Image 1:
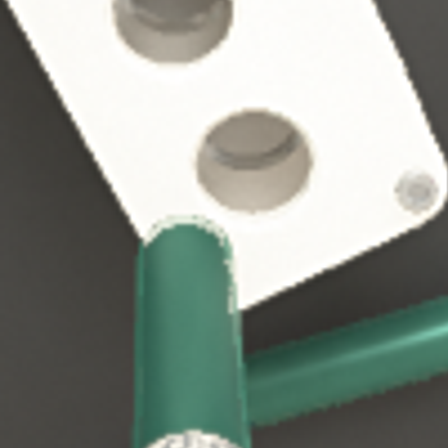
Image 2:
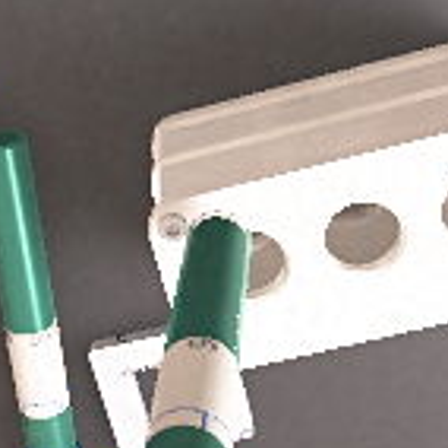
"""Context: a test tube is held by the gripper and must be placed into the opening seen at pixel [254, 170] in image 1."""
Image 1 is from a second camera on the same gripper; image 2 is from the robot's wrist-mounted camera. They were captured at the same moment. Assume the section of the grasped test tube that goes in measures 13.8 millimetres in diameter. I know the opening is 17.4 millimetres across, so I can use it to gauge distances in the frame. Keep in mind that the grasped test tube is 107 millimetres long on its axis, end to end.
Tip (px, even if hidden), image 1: [185, 253]
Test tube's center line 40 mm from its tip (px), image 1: [190, 416]
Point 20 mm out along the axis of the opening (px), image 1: [259, 222]
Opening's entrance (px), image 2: [247, 267]
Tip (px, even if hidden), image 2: [219, 238]
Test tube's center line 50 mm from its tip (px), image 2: [200, 362]
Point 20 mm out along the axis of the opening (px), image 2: [252, 312]
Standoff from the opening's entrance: 9 mm
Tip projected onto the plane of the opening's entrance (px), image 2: [217, 219]
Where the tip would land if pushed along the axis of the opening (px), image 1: [186, 229]

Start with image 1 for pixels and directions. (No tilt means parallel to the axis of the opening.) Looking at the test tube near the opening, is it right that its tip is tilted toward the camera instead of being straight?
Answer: Yes

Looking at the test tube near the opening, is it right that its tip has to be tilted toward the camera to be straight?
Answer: No

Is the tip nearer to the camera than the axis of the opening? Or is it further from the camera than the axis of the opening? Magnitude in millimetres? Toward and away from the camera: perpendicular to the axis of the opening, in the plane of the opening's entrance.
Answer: Further, 9 mm

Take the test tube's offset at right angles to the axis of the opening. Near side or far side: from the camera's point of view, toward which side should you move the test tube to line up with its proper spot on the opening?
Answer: Near side

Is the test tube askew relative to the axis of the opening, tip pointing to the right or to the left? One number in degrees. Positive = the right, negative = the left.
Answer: -1

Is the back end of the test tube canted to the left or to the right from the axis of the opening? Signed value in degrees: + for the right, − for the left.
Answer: +1

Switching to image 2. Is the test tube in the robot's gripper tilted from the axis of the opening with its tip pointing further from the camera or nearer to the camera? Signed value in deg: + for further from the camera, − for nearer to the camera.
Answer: +1
